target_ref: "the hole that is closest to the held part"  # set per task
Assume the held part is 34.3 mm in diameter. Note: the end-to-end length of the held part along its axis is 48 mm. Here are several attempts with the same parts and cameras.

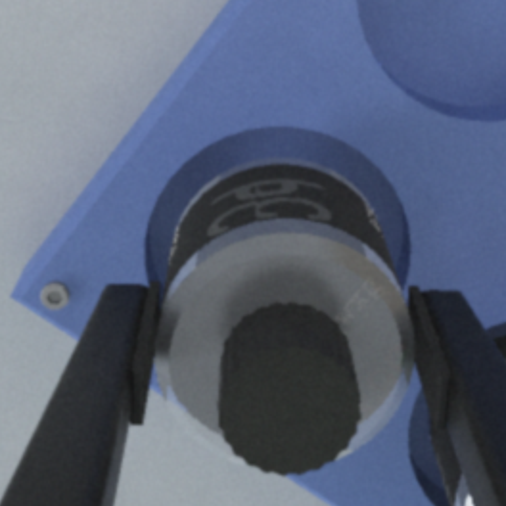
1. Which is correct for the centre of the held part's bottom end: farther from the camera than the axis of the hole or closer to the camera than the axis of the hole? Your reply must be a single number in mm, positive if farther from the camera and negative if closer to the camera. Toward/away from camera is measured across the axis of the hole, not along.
0.0
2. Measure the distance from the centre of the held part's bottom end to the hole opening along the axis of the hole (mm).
0.2 mm

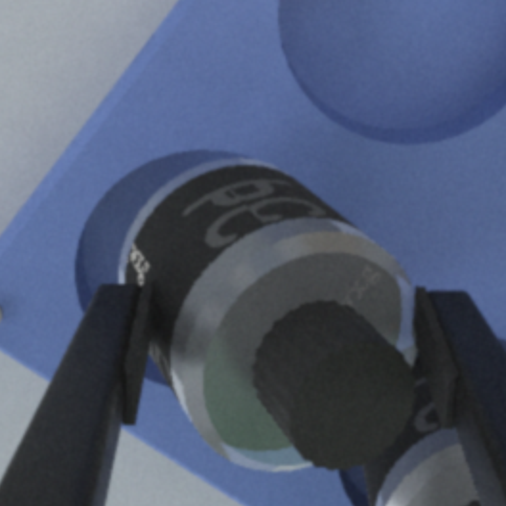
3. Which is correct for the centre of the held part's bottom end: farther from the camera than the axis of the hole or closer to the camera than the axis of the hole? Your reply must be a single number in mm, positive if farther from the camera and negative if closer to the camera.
-5.7
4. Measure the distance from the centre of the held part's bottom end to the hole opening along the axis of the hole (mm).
5.9 mm

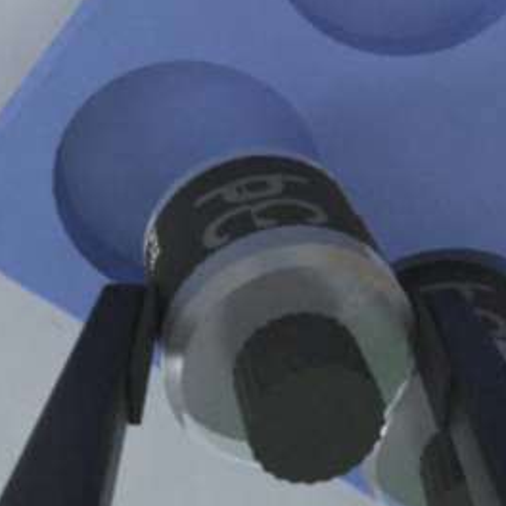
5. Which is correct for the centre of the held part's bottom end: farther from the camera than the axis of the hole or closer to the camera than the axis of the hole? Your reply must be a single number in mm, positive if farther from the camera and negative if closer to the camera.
7.1
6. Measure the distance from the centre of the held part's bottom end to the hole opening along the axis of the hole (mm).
3.7 mm

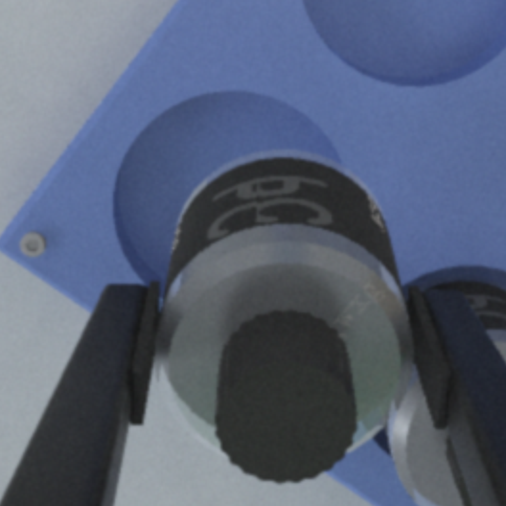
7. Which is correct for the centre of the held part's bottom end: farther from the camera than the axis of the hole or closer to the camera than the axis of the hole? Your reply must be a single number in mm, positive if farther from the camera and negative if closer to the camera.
-0.6
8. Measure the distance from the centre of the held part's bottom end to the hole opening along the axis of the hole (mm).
23.0 mm

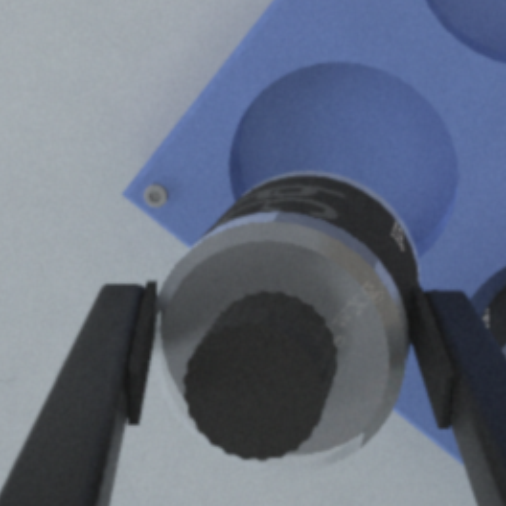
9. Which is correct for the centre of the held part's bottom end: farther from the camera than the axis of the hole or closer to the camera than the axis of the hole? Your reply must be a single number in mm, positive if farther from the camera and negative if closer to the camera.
6.4
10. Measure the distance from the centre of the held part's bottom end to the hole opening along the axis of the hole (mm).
29.6 mm

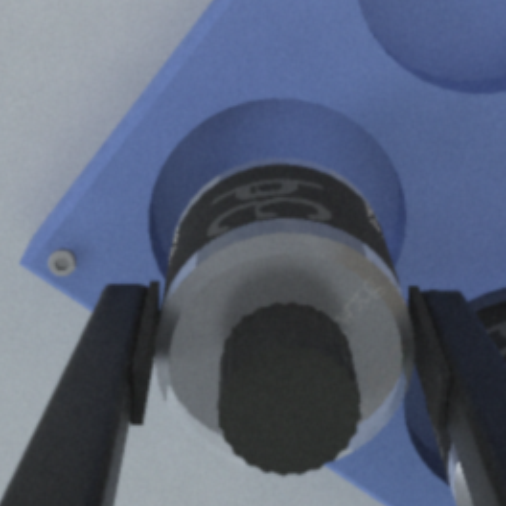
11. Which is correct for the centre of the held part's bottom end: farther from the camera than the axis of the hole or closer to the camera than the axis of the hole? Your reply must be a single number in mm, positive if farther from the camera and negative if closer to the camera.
2.8
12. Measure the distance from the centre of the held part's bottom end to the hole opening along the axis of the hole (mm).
7.0 mm

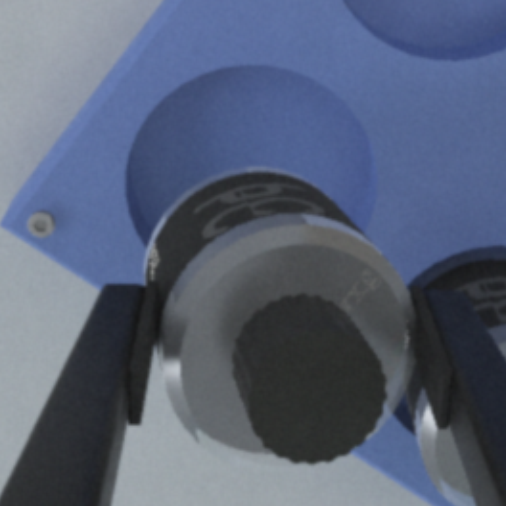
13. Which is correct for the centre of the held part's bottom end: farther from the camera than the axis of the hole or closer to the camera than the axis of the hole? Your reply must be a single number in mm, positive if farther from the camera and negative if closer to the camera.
8.5
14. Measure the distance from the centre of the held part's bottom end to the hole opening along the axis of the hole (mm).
13.9 mm

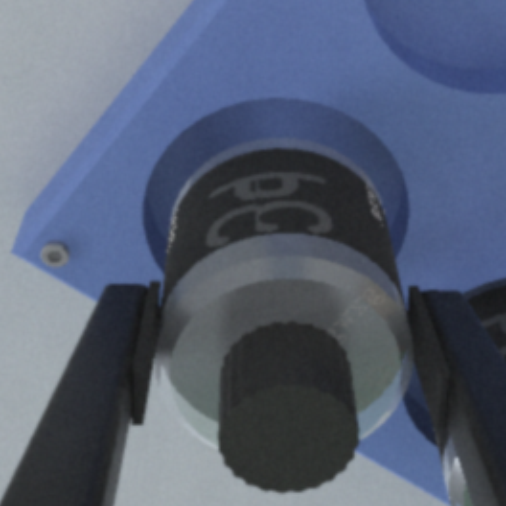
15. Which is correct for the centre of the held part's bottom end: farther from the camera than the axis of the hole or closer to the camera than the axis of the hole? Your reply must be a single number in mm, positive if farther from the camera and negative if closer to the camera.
0.5
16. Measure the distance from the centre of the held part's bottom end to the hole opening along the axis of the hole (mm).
1.8 mm
